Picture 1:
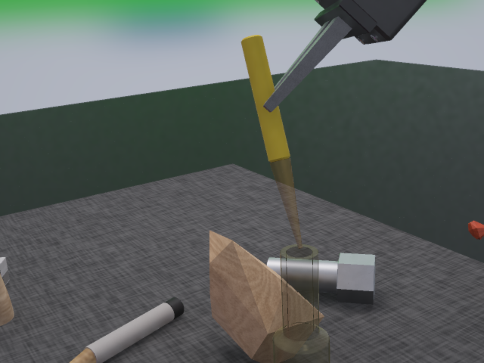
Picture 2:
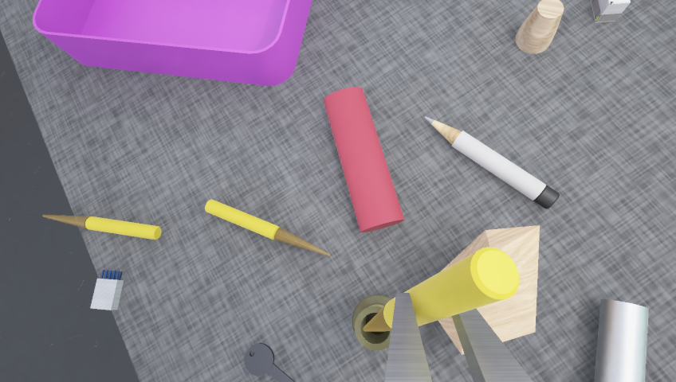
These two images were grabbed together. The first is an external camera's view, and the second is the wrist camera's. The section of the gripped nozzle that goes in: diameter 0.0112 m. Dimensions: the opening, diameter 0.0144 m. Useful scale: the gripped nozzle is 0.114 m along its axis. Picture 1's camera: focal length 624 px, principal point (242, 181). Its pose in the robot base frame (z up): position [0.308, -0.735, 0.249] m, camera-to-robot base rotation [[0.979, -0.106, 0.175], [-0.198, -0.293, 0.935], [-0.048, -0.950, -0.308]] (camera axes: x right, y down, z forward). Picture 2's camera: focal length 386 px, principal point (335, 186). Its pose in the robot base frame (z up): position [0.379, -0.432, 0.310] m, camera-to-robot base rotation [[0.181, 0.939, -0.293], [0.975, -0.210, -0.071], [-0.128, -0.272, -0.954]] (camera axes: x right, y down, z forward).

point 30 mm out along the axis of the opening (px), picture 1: (298, 199)
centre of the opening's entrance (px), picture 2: (375, 328)
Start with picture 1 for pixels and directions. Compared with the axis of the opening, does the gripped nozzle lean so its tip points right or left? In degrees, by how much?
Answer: 12° right
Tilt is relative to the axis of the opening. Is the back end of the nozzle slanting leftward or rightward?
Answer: It slants leftward.
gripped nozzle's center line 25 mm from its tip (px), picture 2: (380, 322)
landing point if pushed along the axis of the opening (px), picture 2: (365, 328)
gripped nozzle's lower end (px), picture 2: (365, 329)
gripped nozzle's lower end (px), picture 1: (300, 248)
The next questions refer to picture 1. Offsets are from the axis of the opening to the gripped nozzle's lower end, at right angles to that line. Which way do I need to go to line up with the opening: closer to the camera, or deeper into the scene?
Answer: Deeper into the scene.
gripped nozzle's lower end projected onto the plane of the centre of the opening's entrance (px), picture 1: (300, 255)
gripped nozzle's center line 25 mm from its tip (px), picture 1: (289, 201)
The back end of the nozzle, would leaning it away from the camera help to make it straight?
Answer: No
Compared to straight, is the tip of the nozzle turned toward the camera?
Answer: Yes
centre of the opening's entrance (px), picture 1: (299, 251)
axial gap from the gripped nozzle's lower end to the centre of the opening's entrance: 4.3 mm
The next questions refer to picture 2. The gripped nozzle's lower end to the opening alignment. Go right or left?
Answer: right
